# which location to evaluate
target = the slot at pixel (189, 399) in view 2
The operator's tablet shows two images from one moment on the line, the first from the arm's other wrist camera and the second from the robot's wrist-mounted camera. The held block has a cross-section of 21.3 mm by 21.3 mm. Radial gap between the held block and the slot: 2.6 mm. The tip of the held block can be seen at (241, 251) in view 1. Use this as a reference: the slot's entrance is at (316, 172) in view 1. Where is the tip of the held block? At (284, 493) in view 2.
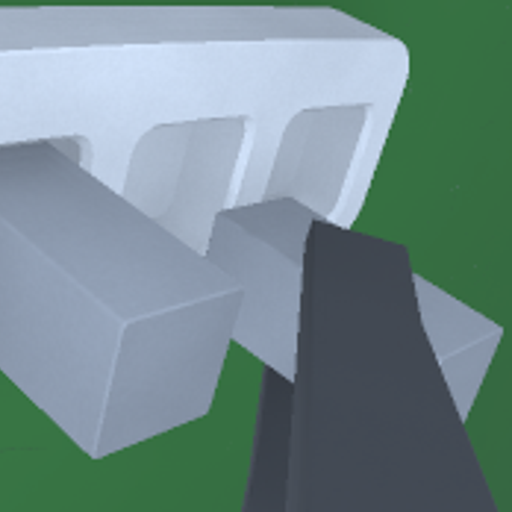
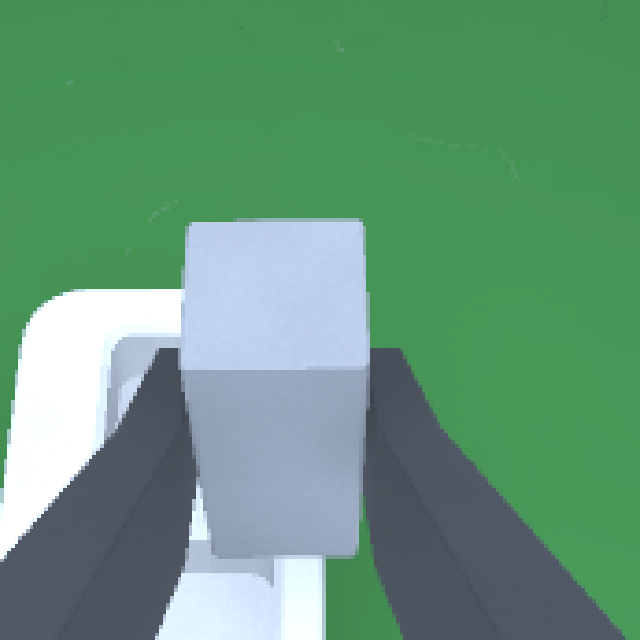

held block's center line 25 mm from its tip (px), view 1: (338, 316)
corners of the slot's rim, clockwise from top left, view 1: (292, 116), (375, 107), (336, 220), (253, 240)
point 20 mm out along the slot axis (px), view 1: (393, 219)
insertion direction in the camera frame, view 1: [-0.74, -0.50, 0.45]
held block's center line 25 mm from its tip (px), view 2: (280, 407)
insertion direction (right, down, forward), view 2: [0.01, 0.54, 0.84]
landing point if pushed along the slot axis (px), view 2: (284, 494)
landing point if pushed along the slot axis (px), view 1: (240, 250)

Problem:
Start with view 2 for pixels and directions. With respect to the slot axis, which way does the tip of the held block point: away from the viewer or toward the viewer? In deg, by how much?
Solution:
0 degrees

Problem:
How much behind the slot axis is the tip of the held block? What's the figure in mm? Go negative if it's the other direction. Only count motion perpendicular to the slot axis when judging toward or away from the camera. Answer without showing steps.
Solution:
-18
